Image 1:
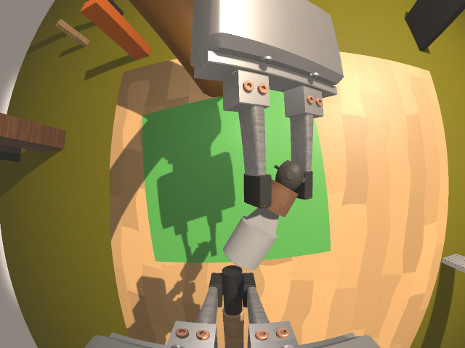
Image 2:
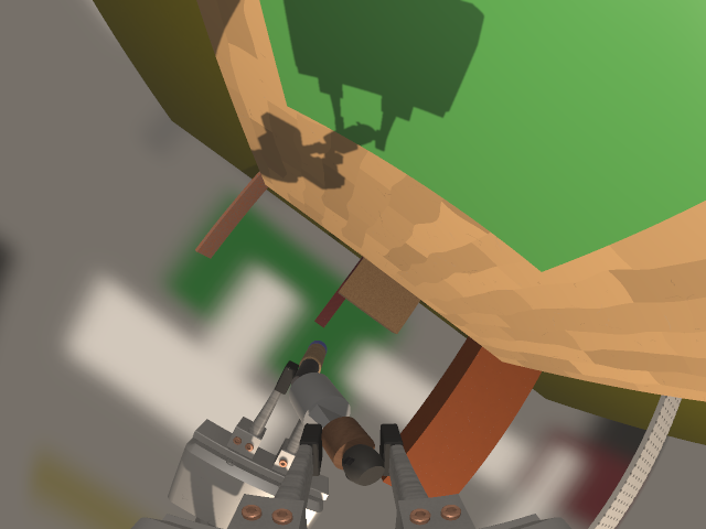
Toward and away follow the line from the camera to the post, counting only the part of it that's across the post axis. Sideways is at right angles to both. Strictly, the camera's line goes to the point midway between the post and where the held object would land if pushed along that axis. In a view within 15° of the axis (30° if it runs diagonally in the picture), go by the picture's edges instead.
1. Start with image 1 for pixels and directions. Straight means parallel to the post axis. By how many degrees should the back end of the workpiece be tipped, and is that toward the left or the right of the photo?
30°, toward the left.

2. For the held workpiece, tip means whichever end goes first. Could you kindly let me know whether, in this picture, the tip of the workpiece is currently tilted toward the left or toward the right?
The tip is tilted toward the left.

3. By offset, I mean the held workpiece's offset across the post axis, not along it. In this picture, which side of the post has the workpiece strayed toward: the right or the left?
It has strayed toward the right.

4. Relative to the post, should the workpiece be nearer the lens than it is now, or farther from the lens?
Nearer
